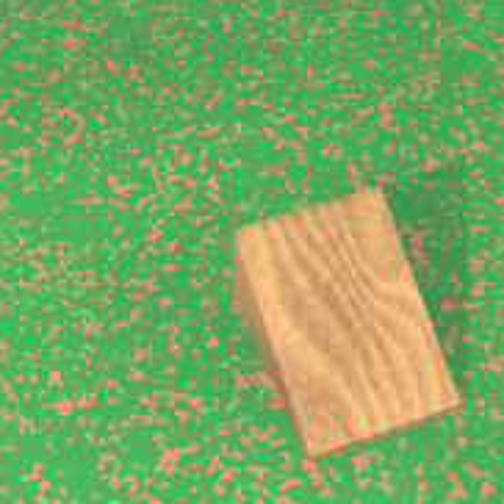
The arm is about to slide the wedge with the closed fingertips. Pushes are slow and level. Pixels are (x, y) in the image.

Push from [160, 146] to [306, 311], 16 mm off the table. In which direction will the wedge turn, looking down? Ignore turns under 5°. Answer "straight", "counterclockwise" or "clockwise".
counterclockwise
